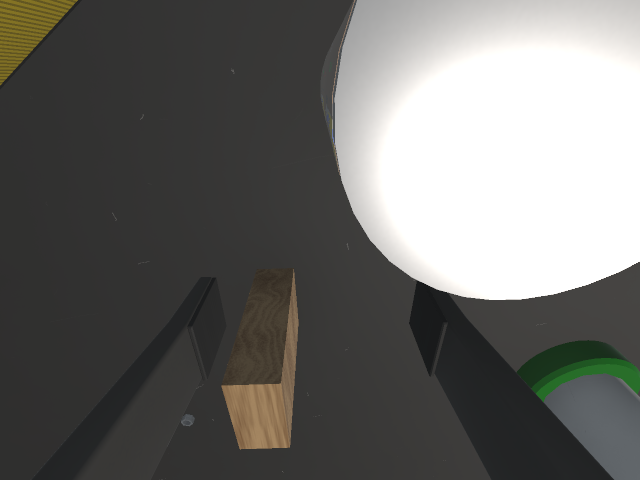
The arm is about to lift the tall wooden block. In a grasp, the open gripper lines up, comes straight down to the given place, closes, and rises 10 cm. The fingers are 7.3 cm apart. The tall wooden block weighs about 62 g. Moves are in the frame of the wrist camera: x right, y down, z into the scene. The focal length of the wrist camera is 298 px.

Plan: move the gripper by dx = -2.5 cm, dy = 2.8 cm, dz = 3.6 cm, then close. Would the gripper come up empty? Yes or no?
No
